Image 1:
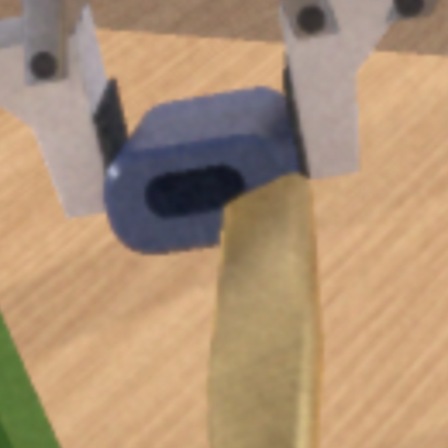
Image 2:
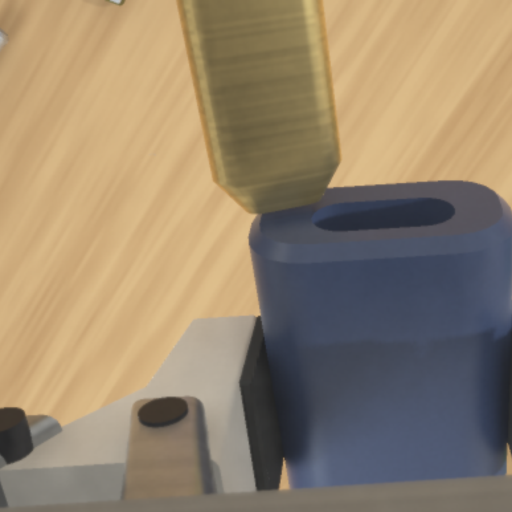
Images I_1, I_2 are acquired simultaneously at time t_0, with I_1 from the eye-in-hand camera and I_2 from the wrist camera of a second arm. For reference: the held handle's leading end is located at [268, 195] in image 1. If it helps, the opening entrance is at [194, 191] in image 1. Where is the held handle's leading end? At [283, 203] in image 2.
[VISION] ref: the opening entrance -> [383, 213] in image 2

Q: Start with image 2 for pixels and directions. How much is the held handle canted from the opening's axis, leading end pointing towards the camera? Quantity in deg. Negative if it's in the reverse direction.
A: +4.6
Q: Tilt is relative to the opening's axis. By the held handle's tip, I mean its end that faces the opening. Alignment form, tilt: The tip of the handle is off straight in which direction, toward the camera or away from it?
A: The tip is off straight by 4.6° toward the camera.
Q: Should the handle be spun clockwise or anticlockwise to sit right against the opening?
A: clockwise
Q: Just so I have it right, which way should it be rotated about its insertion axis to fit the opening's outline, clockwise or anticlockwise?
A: Clockwise
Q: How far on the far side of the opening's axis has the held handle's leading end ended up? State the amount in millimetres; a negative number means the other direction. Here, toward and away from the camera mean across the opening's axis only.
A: +2.8
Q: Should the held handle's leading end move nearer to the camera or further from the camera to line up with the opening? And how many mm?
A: nearer, 2.8 mm
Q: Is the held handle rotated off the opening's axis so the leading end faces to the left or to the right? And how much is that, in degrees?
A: right, 1.7°
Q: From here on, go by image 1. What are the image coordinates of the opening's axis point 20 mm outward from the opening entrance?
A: [180, 230]
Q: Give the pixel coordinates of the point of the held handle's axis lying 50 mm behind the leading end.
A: [265, 336]
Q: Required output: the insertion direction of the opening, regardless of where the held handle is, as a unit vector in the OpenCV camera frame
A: [0.05, -0.18, 0.98]
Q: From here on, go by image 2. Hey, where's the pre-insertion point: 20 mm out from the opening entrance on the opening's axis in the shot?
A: [371, 21]
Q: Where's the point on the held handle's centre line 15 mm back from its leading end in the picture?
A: [261, 63]
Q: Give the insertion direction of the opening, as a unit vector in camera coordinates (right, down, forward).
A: [0.05, 0.83, 0.55]
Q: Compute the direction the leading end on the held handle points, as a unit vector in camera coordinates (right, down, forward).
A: [0.09, 0.87, 0.49]
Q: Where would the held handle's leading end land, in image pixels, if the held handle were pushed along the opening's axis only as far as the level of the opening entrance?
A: [284, 211]
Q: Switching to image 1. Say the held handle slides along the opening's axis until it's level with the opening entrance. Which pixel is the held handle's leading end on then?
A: [268, 194]
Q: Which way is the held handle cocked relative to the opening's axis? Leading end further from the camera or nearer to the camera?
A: nearer
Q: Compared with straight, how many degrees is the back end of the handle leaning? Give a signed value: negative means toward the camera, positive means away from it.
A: +3.1°
